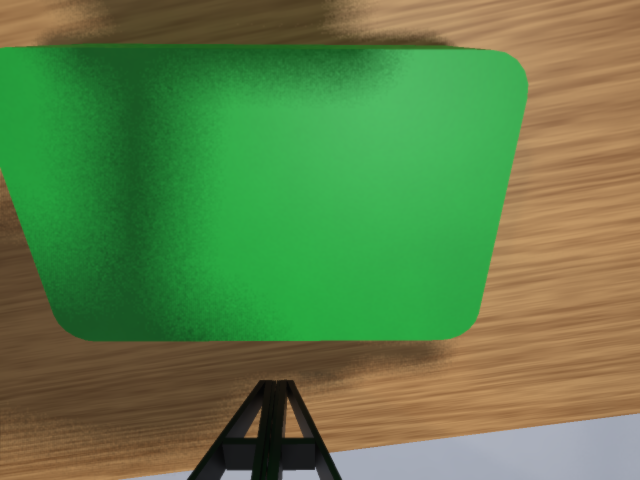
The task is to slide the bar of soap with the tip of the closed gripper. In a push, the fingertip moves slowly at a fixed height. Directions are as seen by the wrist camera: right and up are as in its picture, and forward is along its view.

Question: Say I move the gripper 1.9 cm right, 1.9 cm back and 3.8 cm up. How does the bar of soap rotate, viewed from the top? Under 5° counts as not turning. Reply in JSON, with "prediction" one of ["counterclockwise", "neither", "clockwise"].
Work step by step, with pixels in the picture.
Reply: The push goes from (276, 388) to (351, 253).
In the picture, it goes mostly up.
The center of mass is at (268, 195).
The push's line passes right of the center of mass.
Pushing up, right of the center of mass, turns it counterclockwise.
Answer: {"prediction": "counterclockwise"}

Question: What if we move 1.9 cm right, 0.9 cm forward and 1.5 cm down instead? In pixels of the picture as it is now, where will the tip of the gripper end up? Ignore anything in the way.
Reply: (345, 428)
